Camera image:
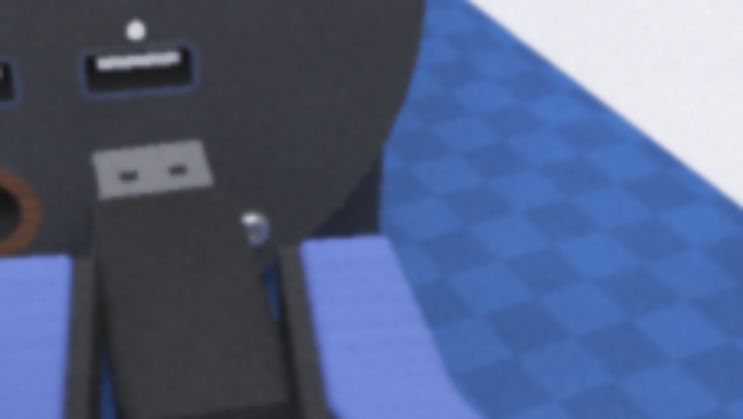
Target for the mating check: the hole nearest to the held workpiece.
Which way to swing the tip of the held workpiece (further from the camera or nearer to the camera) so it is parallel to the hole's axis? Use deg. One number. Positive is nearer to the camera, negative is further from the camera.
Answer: 0
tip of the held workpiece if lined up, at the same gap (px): (146, 132)
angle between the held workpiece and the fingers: 6°
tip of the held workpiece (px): (148, 162)
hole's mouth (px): (139, 70)
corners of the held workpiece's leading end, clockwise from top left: (92, 151), (200, 138), (202, 172), (96, 185)
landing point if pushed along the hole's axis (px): (140, 99)
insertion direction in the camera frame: [-0.10, -0.60, 0.79]

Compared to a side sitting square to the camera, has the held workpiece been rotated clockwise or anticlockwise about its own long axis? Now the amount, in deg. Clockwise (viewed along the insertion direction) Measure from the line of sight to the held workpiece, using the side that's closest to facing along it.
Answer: 7° clockwise

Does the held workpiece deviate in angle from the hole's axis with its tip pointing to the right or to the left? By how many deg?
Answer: 3° left

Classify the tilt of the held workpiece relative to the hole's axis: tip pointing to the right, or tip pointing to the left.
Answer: left

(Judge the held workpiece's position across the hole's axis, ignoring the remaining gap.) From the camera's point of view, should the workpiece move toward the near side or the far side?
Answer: Toward the near side.

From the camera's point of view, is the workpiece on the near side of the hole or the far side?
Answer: The far side.
